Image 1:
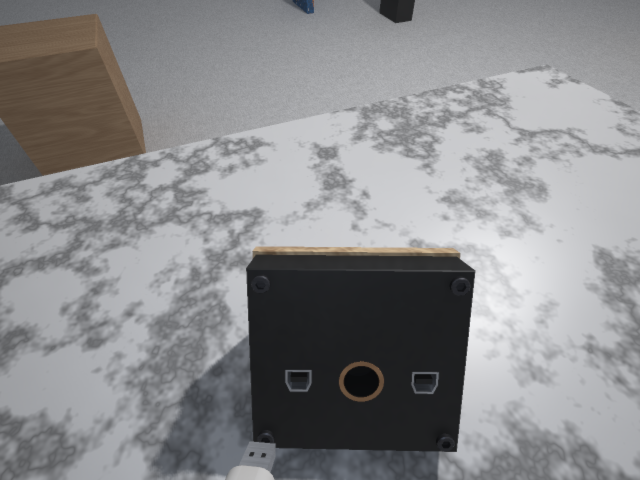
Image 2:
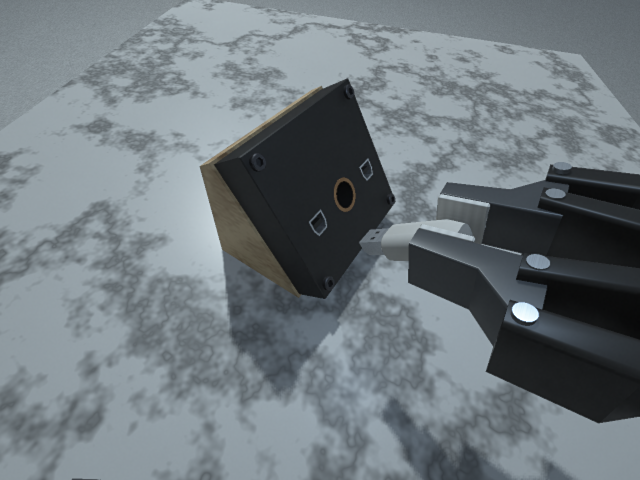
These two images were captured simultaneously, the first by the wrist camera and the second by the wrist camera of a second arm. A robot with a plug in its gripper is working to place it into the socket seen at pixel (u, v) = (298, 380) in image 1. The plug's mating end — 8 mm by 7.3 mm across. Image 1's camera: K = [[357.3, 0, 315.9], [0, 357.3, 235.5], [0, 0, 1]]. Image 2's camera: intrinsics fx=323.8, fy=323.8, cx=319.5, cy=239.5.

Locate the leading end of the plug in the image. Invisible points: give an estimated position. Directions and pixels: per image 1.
[262, 453]

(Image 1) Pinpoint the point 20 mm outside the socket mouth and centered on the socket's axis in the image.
[294, 417]

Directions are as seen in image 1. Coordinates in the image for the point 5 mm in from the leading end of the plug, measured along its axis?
[258, 465]

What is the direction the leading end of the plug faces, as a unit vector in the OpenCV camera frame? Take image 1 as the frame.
[0.11, -0.08, 0.99]

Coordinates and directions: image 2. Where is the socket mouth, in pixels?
[319, 223]

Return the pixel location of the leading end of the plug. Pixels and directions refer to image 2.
[368, 243]

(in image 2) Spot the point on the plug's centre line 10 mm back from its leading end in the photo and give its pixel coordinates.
[388, 242]

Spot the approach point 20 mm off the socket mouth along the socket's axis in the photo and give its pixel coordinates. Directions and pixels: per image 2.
[353, 222]

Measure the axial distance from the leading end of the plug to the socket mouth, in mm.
31.1

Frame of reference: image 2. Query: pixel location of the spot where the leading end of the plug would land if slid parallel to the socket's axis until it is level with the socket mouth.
[312, 241]

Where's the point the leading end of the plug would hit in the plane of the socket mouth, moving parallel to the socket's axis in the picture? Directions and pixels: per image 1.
[276, 388]

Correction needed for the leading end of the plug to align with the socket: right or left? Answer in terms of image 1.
Right

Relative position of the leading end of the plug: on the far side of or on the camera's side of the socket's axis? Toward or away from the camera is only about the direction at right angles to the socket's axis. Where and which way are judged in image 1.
Far side

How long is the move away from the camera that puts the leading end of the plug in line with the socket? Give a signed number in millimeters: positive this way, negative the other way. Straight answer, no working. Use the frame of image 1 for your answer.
-5.1

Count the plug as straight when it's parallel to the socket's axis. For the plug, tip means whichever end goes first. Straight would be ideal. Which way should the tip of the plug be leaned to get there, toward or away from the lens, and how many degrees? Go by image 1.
Toward the lens, 7°

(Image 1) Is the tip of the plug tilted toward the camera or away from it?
away

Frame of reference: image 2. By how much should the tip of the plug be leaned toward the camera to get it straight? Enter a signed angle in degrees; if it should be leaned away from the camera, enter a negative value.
9°

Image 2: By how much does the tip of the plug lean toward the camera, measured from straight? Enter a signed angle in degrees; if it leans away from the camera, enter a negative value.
-9°
